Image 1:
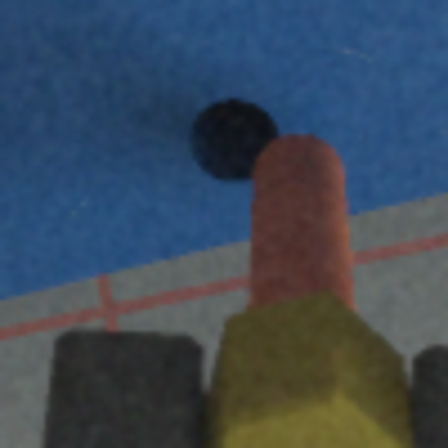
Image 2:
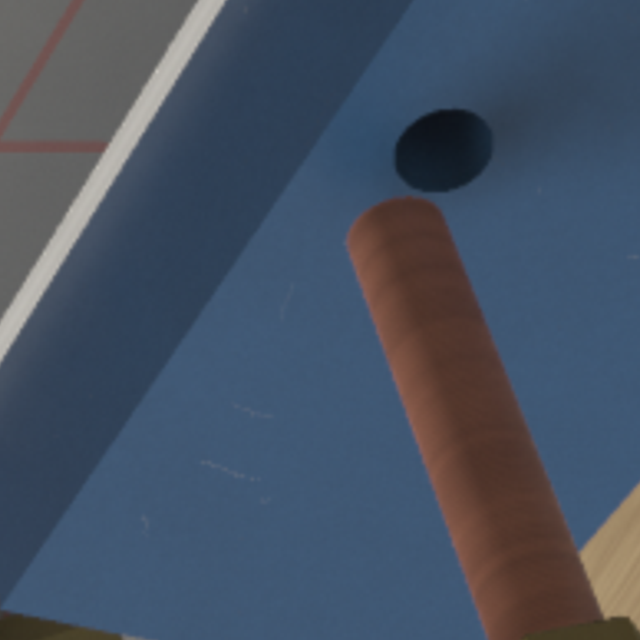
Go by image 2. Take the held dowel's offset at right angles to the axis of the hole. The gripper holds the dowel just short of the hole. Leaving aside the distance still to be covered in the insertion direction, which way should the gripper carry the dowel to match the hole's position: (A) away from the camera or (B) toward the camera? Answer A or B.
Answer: B

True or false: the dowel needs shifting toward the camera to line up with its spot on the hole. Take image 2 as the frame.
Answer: True

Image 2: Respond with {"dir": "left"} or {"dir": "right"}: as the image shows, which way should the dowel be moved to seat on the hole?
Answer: {"dir": "right"}

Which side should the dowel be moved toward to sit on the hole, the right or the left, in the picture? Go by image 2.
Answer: right

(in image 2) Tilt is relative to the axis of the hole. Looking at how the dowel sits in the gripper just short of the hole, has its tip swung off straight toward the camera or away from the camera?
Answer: Its tip has swung 5.7° toward the camera.

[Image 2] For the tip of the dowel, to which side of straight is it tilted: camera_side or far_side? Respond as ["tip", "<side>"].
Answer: ["tip", "camera_side"]

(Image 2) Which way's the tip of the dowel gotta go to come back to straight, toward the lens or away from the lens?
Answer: Away
